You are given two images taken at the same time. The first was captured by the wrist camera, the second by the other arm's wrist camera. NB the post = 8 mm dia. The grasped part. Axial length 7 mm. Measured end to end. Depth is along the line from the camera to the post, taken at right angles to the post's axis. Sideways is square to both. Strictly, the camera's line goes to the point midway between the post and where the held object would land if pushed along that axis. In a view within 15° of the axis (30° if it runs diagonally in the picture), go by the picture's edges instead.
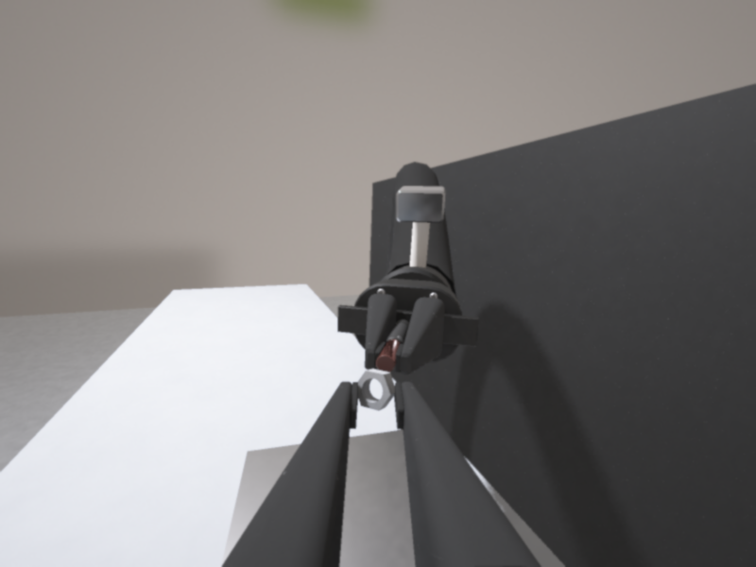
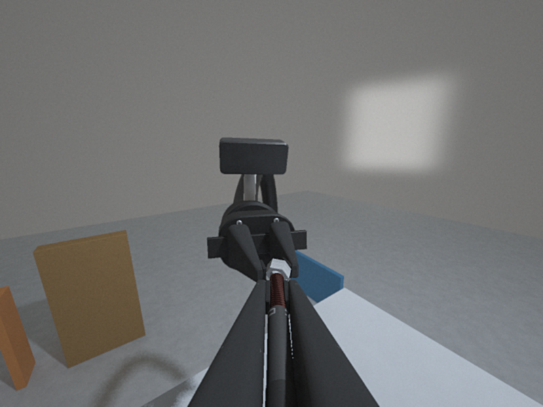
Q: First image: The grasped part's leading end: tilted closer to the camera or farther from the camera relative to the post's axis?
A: farther
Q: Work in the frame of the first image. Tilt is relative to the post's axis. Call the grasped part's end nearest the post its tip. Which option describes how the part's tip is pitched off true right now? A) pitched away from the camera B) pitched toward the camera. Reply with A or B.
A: A
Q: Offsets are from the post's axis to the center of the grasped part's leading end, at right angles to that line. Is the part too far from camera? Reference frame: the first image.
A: Yes
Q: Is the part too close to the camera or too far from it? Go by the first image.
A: Too far
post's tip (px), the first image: (385, 364)
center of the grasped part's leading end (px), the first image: (379, 387)
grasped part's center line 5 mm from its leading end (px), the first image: (374, 389)
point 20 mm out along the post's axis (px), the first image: (374, 385)
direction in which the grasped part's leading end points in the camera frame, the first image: [0.42, 0.17, 0.89]
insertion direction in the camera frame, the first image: [0.20, -0.11, 0.97]
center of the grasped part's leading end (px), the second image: (276, 275)
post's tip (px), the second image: (276, 278)
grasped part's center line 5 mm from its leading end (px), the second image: (278, 269)
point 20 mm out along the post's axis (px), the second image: (276, 257)
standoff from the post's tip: 10 mm
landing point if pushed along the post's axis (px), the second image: (276, 286)
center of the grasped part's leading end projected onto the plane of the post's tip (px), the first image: (384, 377)
